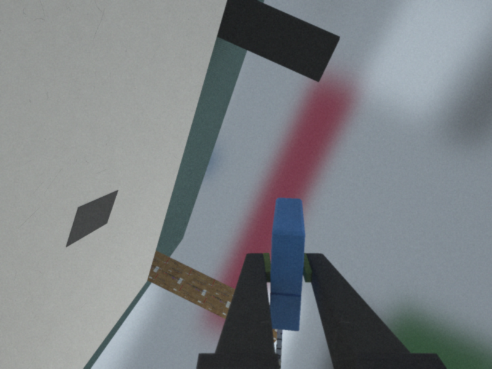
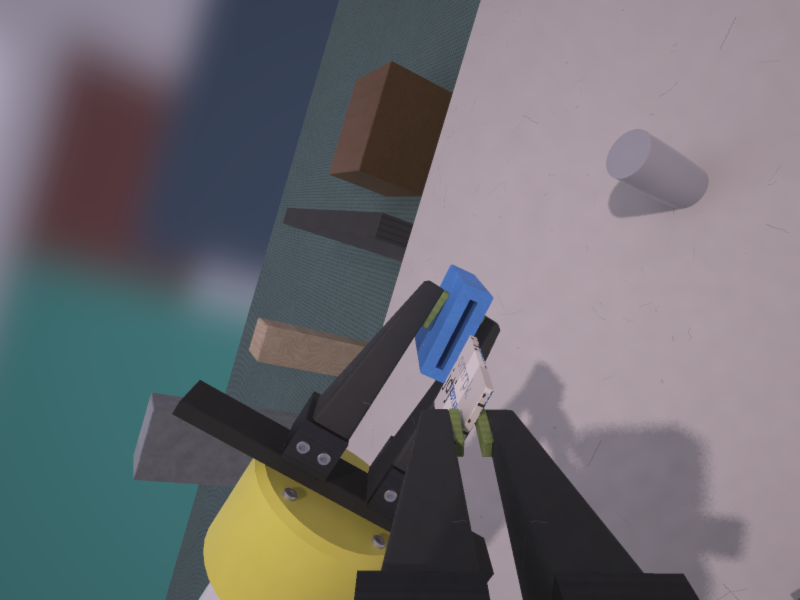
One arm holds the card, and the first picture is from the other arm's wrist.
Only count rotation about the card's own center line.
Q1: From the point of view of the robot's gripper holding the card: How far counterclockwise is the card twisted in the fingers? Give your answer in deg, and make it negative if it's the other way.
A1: -25
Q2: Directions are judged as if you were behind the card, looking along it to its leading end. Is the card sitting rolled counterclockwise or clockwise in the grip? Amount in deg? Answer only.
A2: Clockwise, 25°
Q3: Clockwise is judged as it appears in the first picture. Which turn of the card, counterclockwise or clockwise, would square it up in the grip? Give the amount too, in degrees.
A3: Clockwise, 25°
